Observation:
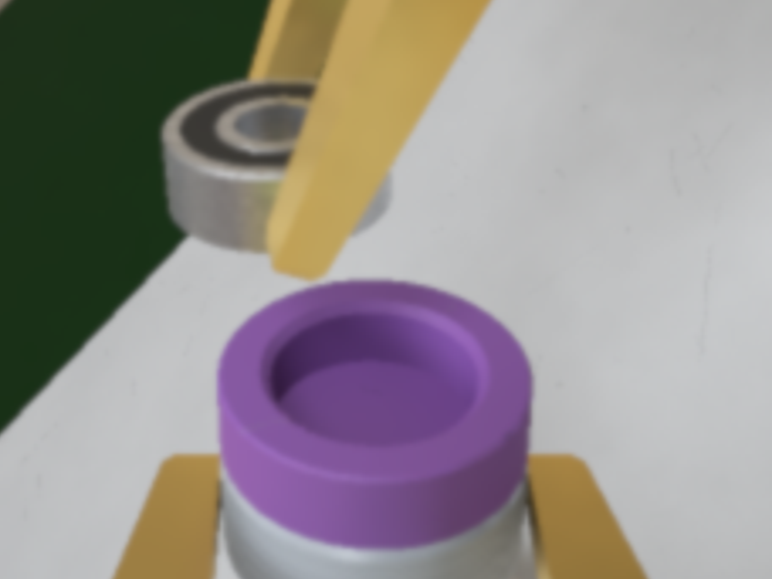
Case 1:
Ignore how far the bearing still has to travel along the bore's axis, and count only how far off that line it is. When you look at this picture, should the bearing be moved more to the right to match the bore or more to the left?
right

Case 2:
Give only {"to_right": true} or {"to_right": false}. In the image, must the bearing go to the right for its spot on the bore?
{"to_right": true}

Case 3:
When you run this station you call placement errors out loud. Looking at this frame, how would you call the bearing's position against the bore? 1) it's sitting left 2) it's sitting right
1

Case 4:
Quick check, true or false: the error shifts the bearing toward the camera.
True

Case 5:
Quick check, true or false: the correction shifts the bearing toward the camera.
False

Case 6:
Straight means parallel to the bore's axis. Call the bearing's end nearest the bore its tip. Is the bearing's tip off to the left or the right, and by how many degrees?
The right, 2°

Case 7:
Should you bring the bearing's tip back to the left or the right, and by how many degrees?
The left, 2°
